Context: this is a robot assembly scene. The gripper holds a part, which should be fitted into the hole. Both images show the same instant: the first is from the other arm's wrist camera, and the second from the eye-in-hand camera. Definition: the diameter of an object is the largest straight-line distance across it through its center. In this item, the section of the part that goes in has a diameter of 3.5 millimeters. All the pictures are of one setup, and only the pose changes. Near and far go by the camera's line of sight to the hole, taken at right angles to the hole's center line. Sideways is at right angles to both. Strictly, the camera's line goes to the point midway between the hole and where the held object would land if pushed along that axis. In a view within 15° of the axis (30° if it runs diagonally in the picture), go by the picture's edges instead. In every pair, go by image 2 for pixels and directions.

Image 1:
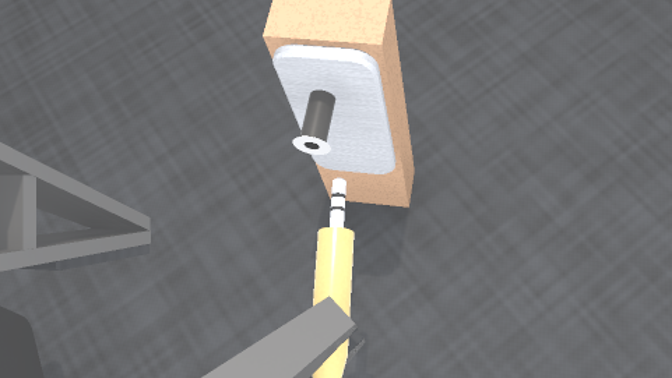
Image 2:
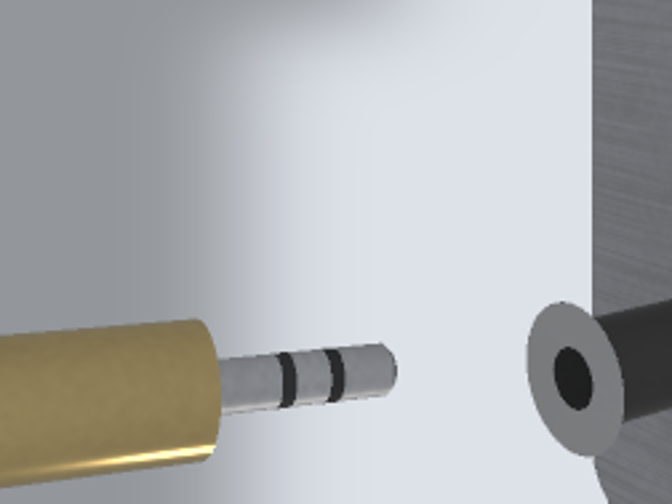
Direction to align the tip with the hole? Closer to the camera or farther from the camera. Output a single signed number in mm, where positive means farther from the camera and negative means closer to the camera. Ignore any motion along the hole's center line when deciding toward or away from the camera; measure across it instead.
-8.4
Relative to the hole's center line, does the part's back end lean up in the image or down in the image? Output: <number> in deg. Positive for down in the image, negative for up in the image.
-6
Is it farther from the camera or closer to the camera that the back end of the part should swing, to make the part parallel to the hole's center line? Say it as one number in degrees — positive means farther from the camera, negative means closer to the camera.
-5
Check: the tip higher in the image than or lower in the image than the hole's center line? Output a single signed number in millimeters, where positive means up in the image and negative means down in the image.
3.5

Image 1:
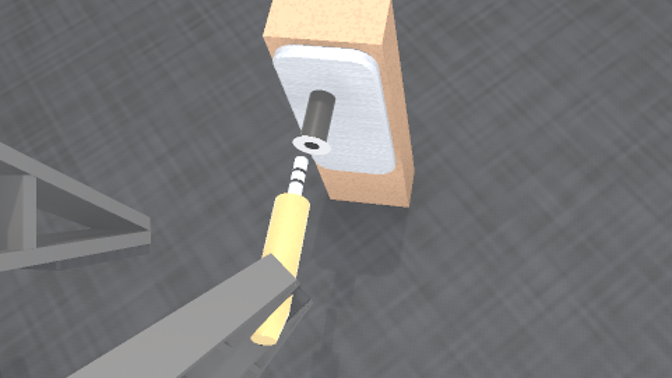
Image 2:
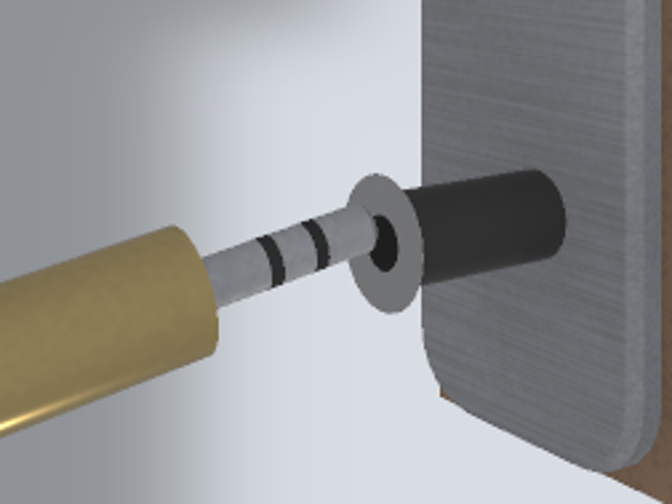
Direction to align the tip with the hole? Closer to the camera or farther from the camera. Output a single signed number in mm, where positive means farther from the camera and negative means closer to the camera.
3.0
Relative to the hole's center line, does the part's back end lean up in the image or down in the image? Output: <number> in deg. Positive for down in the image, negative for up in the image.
9
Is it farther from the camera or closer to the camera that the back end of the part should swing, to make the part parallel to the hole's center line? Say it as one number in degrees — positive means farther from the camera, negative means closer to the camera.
-7
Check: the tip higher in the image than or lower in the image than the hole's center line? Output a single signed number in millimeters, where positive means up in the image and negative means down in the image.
1.4

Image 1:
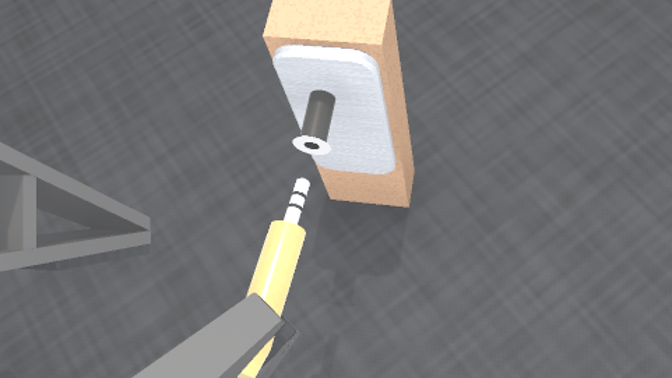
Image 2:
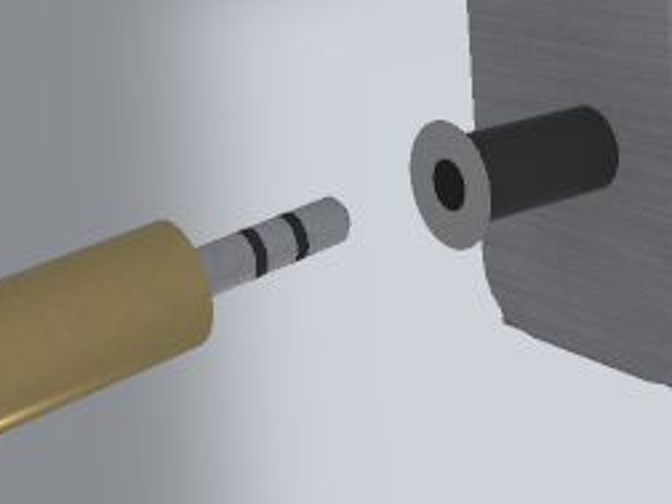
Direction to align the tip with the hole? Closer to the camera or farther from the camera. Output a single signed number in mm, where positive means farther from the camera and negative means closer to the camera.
-0.1
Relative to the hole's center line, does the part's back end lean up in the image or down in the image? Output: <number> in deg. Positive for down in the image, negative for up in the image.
6
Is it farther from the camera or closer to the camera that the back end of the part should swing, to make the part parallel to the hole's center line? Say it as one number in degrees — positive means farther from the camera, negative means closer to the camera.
1
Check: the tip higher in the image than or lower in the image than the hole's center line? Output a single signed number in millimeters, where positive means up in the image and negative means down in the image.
-0.2

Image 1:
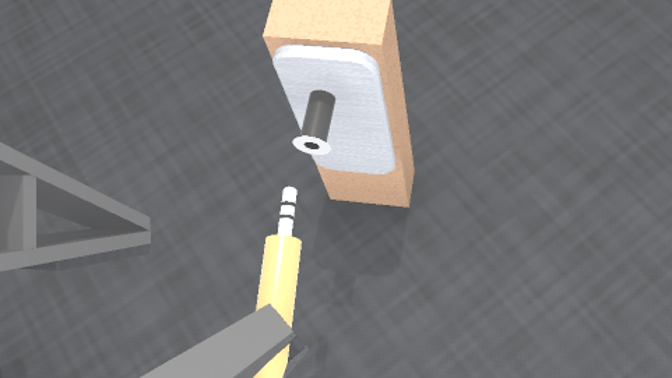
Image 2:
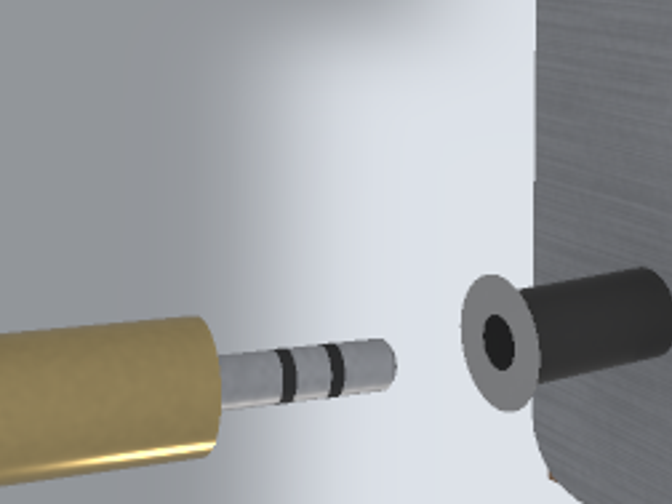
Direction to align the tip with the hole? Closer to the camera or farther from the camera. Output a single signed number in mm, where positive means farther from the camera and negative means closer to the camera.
3.8
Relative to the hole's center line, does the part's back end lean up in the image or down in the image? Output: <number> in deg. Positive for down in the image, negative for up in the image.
-4
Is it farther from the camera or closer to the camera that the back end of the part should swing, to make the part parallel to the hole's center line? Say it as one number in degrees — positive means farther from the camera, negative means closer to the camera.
-4
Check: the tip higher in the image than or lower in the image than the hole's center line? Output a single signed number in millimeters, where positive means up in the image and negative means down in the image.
0.1

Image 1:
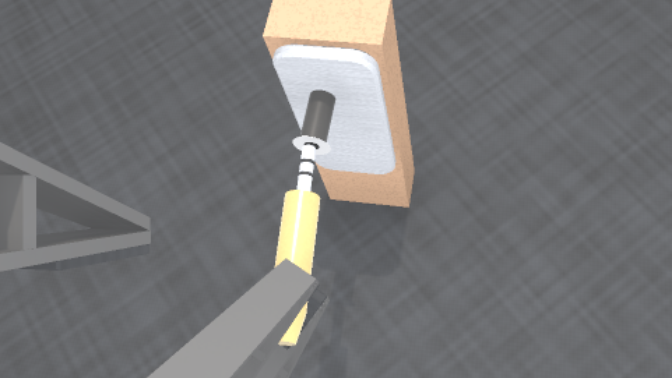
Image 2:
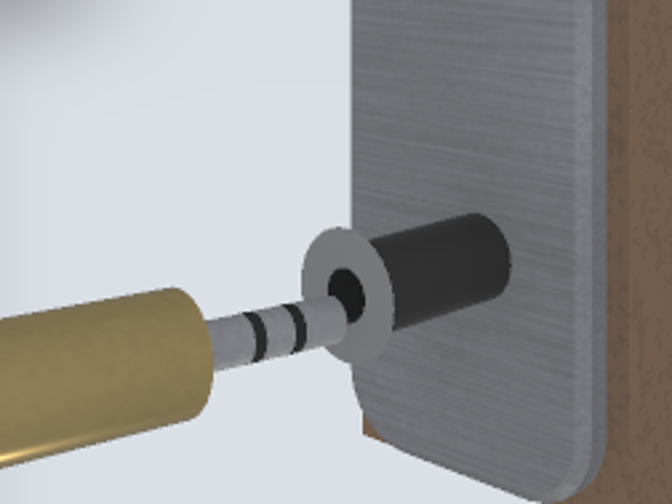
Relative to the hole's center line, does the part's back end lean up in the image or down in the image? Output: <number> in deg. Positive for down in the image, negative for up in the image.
-4
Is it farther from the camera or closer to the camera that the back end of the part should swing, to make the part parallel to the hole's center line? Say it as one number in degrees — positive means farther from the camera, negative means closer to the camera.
-3
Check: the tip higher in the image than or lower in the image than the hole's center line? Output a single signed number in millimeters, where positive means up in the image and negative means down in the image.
-1.4
